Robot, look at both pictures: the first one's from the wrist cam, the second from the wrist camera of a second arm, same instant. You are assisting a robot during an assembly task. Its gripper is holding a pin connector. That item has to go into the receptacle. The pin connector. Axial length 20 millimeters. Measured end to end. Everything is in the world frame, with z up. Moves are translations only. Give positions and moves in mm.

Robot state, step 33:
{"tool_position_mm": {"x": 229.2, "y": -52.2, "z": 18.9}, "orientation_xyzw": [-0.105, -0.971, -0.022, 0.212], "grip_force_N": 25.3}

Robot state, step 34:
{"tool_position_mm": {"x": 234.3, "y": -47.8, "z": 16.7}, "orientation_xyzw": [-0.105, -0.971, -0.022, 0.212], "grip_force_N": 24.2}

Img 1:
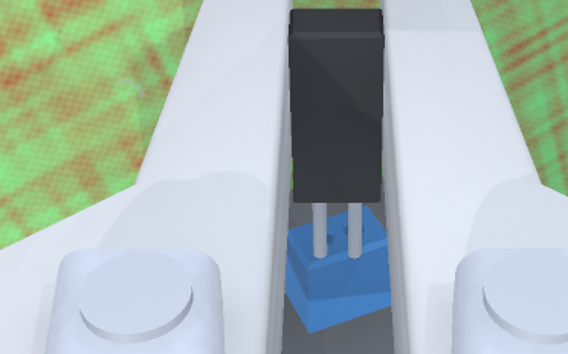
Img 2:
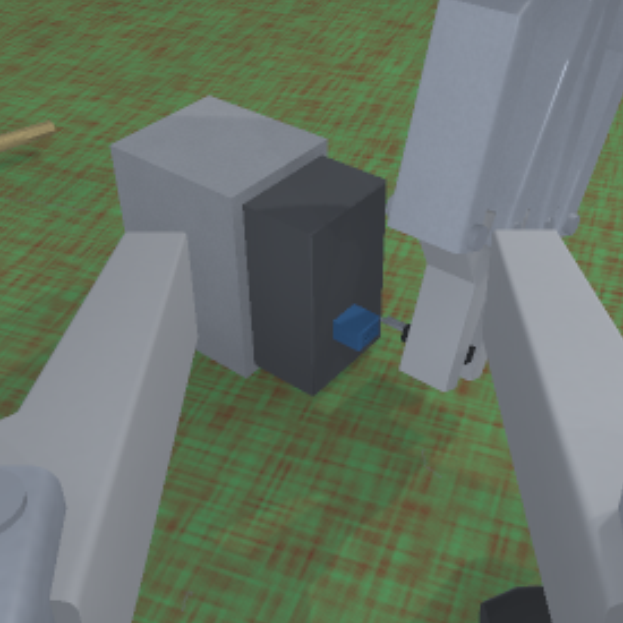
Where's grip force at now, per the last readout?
24.2 N
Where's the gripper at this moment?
{"x": 234.3, "y": -47.8, "z": 16.7}
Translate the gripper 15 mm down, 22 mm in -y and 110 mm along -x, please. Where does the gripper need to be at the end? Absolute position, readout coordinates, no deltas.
{"x": 124.3, "y": -69.8, "z": 1.7}
